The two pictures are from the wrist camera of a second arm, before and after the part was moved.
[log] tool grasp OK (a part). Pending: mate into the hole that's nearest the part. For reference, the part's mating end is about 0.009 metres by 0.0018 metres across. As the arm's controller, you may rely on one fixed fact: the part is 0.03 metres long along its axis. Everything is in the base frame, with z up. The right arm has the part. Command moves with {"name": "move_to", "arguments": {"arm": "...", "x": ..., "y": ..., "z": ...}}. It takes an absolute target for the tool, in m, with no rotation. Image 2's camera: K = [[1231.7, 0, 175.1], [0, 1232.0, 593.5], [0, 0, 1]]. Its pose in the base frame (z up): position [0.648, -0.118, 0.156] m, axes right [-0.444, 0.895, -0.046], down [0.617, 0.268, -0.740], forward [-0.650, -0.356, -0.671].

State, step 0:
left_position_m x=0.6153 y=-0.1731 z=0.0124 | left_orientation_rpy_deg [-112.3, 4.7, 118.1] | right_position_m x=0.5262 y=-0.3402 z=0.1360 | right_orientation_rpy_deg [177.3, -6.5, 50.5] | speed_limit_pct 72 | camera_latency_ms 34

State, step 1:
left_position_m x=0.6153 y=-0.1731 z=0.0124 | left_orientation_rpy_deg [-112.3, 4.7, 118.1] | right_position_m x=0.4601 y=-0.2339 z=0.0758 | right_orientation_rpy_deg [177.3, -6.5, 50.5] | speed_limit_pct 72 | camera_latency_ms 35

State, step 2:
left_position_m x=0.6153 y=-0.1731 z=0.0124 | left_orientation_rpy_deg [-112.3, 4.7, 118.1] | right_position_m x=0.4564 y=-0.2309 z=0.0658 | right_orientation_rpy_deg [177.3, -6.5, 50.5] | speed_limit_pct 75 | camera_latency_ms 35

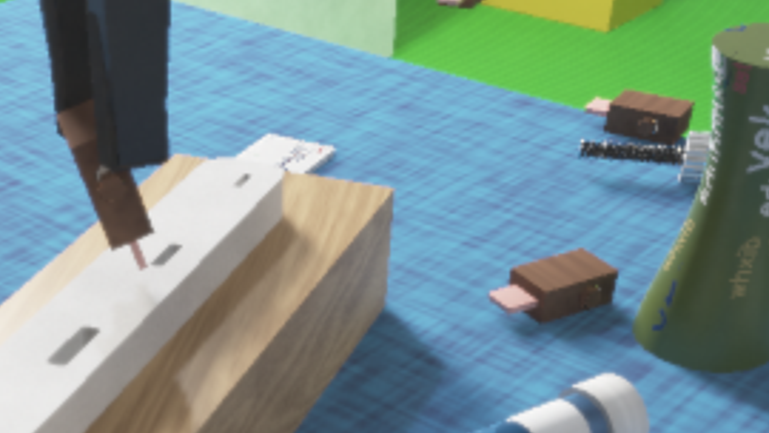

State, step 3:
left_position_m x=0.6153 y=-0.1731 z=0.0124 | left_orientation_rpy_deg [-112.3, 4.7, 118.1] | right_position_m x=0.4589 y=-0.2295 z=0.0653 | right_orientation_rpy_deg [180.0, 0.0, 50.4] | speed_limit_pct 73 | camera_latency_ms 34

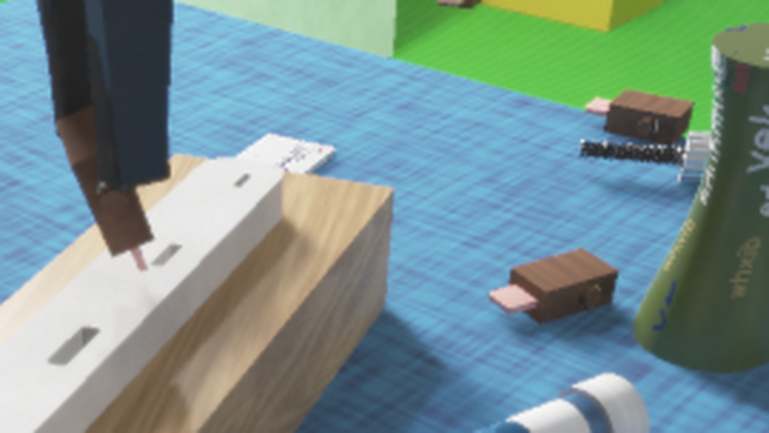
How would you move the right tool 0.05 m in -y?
{"name": "move_to", "arguments": {"arm": "right", "x": 0.4589, "y": -0.2795, "z": 0.0653}}
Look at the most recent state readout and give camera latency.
34 ms
